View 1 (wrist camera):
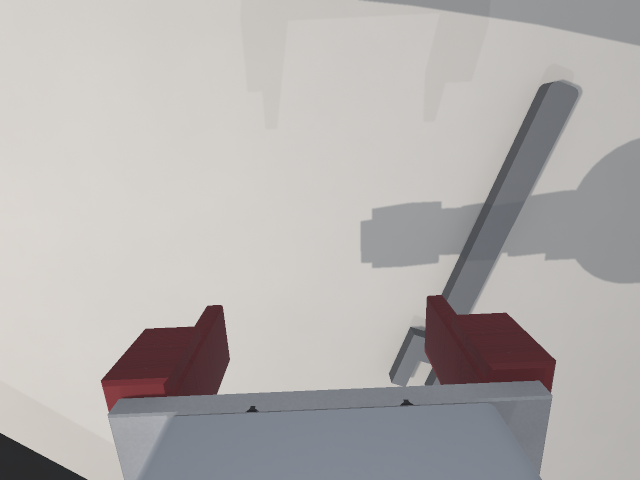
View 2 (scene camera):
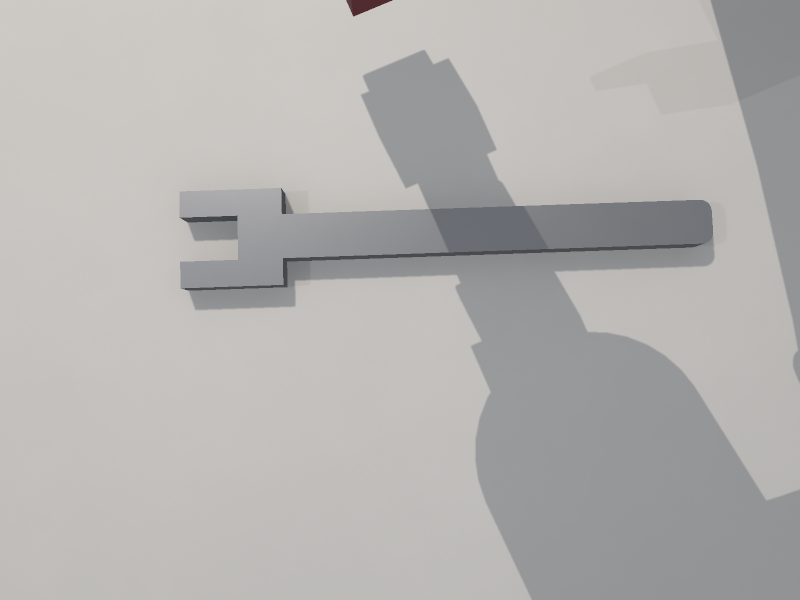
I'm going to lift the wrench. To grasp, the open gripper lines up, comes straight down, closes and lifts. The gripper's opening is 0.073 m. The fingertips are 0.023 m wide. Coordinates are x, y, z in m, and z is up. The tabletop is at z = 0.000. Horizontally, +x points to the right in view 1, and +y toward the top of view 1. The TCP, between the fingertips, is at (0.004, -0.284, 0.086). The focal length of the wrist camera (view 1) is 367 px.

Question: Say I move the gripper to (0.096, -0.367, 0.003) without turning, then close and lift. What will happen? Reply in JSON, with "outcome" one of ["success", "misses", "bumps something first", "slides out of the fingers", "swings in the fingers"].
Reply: {"outcome": "bumps something first"}

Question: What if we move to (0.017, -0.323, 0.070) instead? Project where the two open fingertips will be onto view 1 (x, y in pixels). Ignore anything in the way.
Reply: (271, 393) and (437, 385)

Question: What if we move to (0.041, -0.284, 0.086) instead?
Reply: (327, 333) and (526, 324)
